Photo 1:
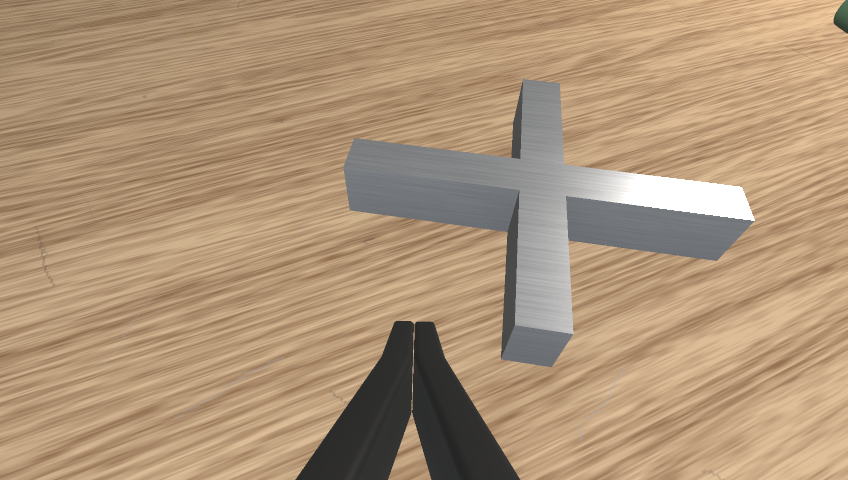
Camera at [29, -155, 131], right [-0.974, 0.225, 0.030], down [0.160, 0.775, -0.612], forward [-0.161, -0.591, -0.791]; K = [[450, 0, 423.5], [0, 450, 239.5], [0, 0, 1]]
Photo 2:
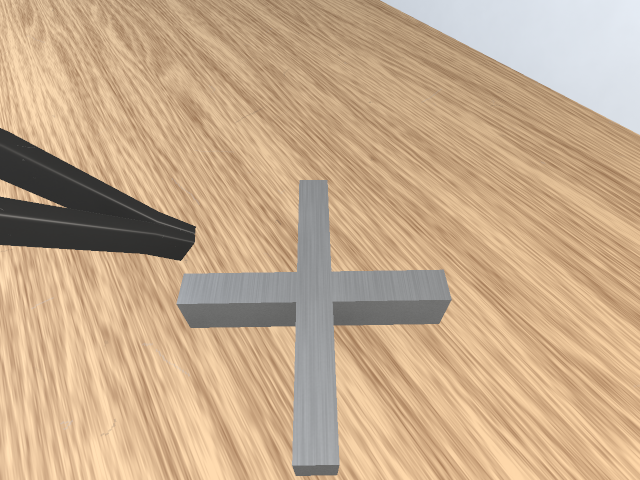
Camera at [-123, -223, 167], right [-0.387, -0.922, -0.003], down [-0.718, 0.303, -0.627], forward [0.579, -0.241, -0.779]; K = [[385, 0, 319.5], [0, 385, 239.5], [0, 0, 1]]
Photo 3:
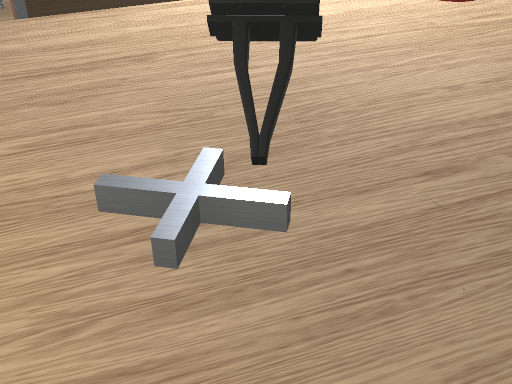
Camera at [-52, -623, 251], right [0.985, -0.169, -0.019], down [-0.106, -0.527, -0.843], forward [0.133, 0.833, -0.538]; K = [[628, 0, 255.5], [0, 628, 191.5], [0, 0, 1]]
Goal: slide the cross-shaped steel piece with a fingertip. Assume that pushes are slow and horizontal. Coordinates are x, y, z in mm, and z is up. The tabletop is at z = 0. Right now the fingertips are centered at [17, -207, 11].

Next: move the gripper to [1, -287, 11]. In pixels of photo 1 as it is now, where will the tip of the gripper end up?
[409, 154]

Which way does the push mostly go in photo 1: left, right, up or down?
up

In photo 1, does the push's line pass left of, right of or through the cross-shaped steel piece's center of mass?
Left of it

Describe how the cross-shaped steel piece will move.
It slides, and turns clockwise by about 20° (seen from above).

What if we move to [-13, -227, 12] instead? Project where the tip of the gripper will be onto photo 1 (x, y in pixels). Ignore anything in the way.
[492, 271]

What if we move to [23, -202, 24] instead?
[393, 352]
